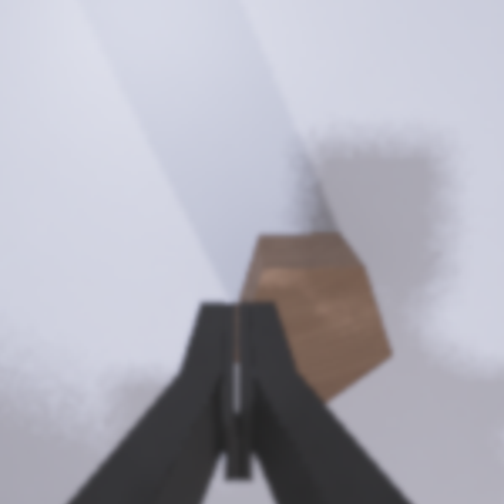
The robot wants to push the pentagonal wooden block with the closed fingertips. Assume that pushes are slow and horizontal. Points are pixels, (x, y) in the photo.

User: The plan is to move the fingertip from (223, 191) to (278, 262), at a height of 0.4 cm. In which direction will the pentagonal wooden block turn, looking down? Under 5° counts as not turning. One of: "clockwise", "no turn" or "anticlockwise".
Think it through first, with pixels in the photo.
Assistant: In the photo, it goes mostly down.
The center of mass is at (306, 309). Projected to the push's height, it's at (301, 291).
The push's line passes through the center of mass.
Pushing down, through the center of mass, slides it with almost no turn.
Answer: no turn
